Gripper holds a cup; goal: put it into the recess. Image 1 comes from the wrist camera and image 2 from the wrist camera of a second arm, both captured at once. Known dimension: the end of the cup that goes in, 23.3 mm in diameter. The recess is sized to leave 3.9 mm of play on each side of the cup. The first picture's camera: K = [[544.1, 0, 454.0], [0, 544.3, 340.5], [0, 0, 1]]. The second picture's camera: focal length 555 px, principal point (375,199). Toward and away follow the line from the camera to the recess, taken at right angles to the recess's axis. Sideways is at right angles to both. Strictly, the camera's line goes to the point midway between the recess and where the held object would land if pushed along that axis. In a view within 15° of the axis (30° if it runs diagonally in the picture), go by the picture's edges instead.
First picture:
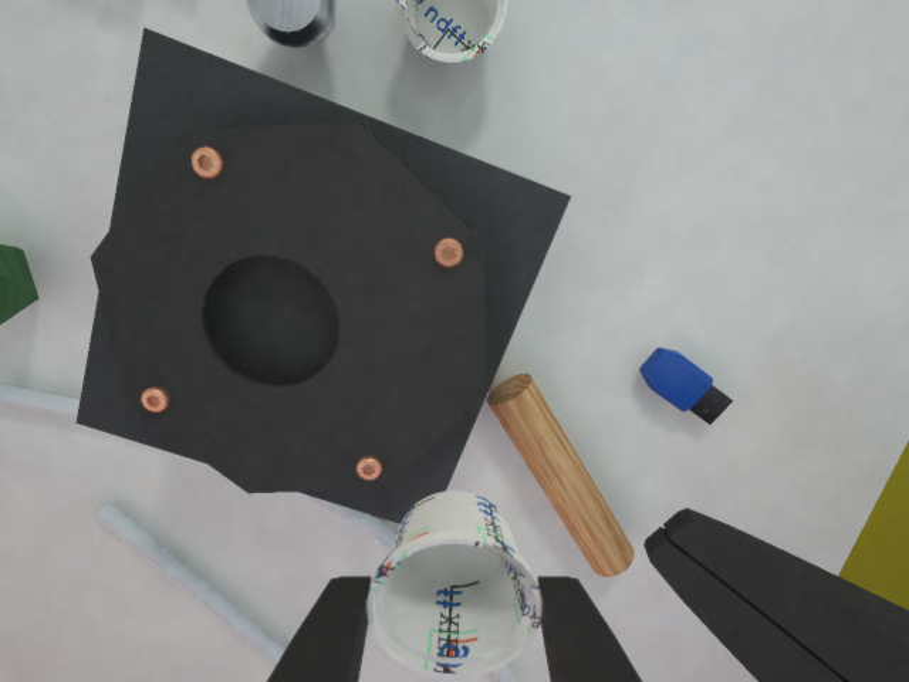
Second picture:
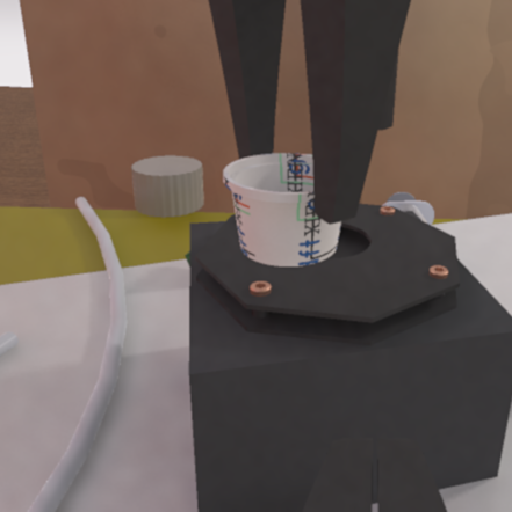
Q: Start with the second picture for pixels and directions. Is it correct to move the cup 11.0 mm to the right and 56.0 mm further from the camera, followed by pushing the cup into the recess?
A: Yes. It's already straight, so go ahead.
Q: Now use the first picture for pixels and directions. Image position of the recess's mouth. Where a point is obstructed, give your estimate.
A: (270,324)
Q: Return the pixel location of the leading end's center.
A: (454,539)
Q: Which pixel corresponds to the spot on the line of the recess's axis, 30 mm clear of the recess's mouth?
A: (215,373)
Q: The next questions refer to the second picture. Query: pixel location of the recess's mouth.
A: (327,238)
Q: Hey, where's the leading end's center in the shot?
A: (289,244)
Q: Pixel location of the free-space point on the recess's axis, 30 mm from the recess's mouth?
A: (330,158)
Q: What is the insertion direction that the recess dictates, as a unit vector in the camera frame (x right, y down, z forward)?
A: [-0.06, 0.93, 0.35]
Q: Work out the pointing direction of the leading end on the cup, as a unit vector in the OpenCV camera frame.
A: [-0.06, 0.93, 0.35]
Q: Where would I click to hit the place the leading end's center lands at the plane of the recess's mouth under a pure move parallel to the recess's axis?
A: (288,328)
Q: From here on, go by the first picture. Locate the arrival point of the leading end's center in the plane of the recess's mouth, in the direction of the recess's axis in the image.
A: (454,474)
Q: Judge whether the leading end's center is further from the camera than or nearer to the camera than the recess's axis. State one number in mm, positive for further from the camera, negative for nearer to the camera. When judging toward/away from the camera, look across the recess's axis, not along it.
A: +21.7
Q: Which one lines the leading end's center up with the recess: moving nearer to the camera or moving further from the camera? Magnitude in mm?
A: 21.7 mm nearer
